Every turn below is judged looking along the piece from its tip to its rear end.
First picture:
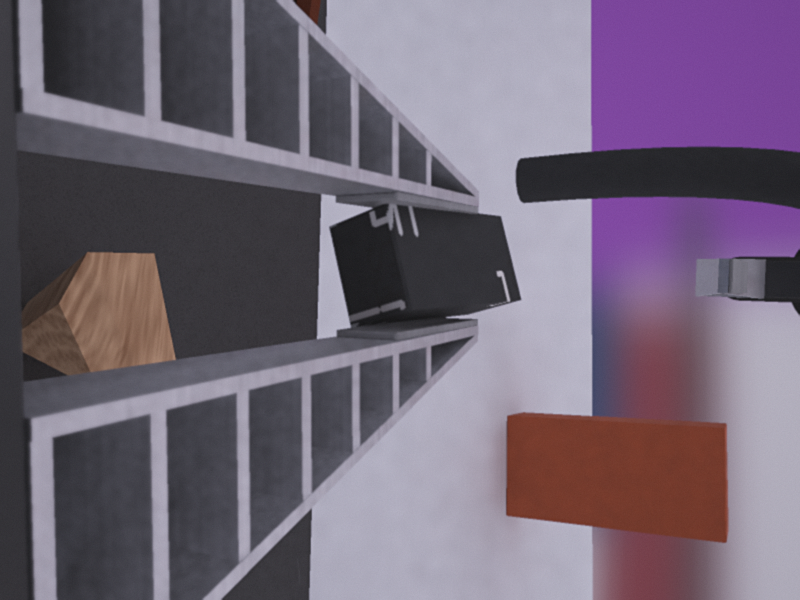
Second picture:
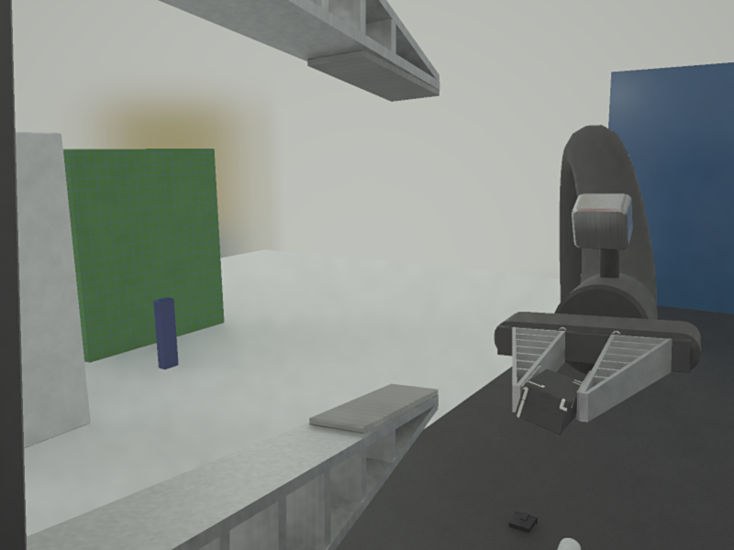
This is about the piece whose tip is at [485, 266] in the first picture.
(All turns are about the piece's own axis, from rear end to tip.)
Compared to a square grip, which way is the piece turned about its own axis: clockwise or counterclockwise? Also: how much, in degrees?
clockwise, 16°
